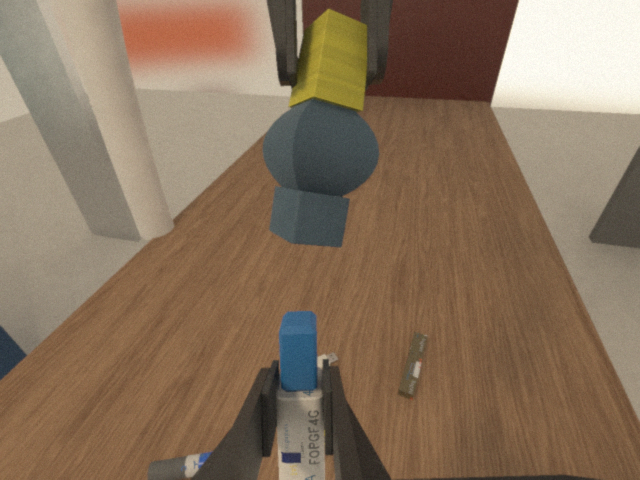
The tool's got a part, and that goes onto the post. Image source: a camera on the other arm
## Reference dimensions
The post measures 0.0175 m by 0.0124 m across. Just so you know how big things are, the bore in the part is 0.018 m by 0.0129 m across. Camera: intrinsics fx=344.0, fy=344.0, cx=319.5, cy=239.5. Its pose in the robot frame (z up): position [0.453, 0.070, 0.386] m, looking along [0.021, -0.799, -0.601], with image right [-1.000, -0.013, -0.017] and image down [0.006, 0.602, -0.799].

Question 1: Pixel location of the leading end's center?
[303, 238]
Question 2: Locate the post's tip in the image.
[298, 318]
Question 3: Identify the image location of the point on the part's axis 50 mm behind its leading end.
[327, 83]
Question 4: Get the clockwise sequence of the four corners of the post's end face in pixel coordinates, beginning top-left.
[287, 311], [311, 310], [311, 325], [283, 326]
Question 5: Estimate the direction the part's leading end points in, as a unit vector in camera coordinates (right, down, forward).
[-0.16, 0.98, 0.14]
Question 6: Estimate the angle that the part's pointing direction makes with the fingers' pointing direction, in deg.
10°
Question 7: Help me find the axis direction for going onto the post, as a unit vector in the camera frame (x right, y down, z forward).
[0.02, 0.99, 0.15]
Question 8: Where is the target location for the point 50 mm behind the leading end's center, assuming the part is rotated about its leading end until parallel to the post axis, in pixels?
[299, 81]
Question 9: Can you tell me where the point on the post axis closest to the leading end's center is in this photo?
[296, 238]
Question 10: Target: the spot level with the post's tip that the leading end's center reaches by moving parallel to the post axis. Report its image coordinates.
[305, 317]
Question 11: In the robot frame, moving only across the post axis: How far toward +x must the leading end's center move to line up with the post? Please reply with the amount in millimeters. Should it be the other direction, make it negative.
2.5
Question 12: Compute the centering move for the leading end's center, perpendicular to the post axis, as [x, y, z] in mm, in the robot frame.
[2.5, 0.3, 0.1]
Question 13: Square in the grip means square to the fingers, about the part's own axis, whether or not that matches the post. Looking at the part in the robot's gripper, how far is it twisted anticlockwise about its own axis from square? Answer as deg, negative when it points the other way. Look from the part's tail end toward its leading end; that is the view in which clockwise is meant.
25
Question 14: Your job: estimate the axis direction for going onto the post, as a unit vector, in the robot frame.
[-0.01, 0.47, -0.88]
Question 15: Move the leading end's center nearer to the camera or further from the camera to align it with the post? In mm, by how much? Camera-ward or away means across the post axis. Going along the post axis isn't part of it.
Nearer, 0.2 mm
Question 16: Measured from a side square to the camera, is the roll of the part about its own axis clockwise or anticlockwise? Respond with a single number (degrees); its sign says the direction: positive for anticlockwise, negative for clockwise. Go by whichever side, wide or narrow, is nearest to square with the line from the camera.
24
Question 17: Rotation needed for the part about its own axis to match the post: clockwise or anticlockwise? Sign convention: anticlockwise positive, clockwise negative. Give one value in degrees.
-25
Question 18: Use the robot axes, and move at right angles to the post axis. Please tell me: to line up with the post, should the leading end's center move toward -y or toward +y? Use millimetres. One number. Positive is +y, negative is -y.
0.3
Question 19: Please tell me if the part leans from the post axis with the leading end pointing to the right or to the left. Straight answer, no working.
Left
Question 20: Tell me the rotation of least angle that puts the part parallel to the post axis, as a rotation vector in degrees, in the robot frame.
[-1, 9, 5]
